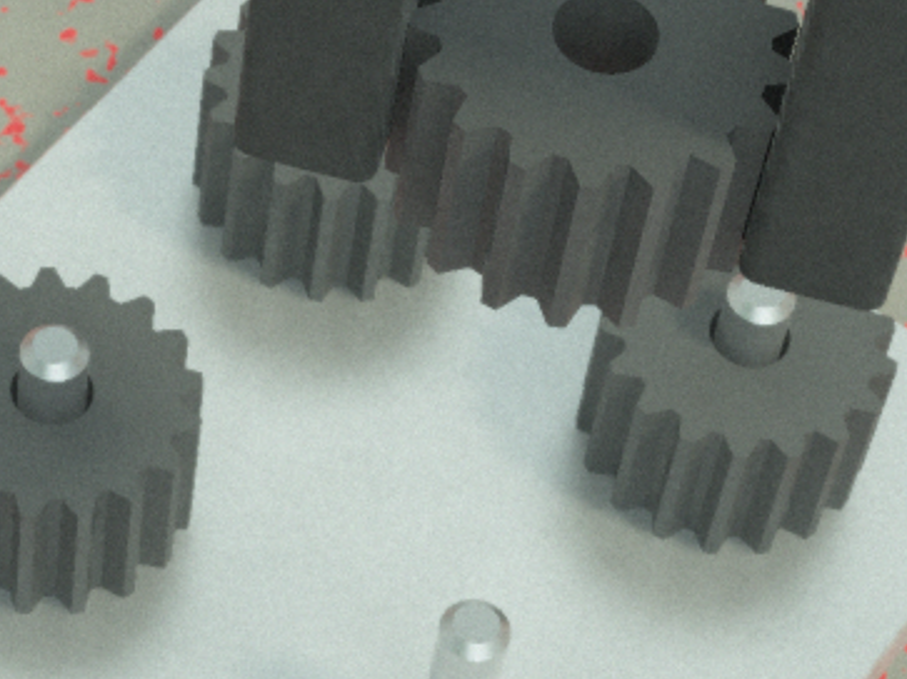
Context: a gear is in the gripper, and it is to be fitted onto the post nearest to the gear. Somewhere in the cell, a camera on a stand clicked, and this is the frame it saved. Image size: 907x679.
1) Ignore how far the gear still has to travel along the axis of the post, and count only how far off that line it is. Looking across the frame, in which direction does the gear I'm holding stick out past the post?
To the left.
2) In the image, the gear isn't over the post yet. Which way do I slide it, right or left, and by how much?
Right, 0.7 mm
